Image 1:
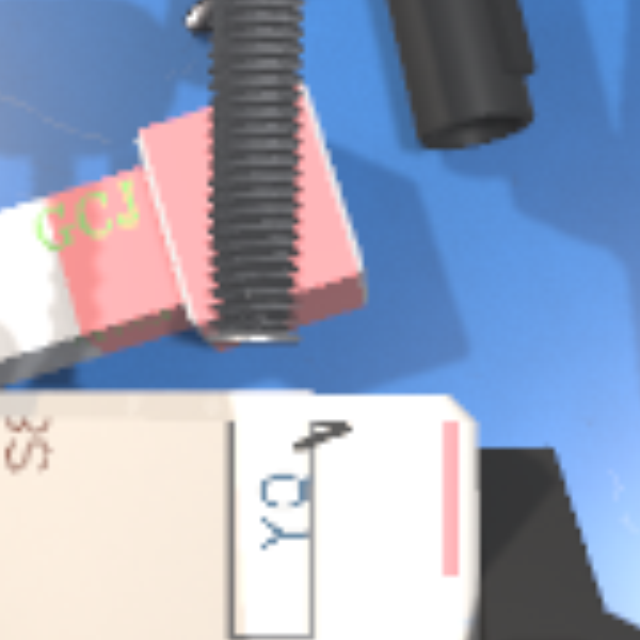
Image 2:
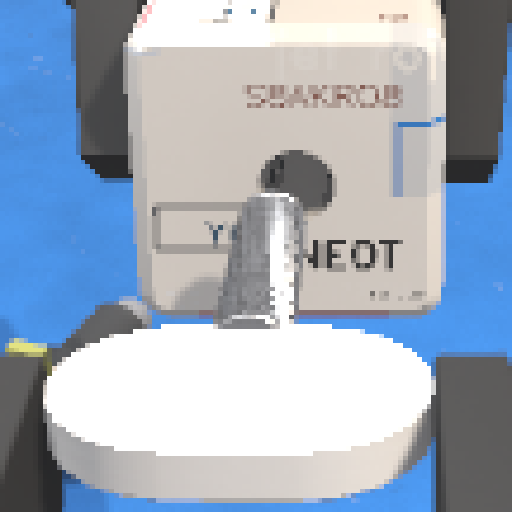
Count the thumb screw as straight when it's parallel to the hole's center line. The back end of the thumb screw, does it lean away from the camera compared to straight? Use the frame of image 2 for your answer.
No
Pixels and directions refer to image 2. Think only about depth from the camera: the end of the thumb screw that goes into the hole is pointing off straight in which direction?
Away from the camera
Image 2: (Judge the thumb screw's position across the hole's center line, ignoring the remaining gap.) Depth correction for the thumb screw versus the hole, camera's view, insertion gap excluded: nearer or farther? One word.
nearer
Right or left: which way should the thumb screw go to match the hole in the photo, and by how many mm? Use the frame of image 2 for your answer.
Right, 2.0 mm
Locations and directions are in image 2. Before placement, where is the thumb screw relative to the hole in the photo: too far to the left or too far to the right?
It's too far to the left.
